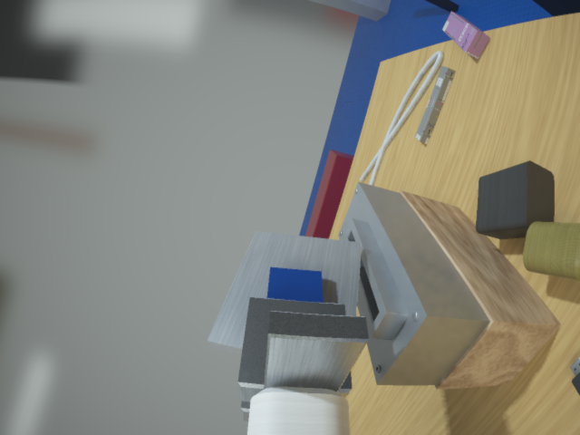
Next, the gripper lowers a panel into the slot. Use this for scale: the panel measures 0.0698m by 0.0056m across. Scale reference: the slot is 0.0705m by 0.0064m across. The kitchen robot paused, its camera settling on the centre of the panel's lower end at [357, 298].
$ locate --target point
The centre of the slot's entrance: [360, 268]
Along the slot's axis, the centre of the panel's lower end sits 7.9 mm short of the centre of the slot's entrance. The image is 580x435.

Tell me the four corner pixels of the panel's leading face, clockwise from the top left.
[361, 242], [350, 366], [348, 372], [360, 250]
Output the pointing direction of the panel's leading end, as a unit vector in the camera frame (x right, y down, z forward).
[0.98, 0.10, -0.19]
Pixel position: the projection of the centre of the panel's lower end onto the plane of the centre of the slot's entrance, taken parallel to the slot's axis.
[373, 301]
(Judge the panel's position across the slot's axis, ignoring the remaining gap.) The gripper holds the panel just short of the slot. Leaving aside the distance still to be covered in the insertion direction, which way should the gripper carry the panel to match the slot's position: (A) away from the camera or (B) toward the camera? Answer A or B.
A
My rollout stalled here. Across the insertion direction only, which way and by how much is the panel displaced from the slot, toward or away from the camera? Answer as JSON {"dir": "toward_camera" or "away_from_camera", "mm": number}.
{"dir": "toward_camera", "mm": 22.8}
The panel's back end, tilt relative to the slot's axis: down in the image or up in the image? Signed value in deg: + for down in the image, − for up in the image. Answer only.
3
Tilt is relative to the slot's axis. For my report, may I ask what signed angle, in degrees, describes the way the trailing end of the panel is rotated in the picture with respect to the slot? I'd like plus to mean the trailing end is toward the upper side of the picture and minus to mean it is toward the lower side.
-3°
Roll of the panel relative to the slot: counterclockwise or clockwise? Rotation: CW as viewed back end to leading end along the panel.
clockwise
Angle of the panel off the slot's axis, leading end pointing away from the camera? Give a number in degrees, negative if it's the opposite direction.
-19
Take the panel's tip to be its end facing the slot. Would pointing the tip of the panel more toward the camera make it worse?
Yes
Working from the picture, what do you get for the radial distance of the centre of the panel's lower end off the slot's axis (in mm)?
27.0 mm
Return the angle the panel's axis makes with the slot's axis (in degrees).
19°
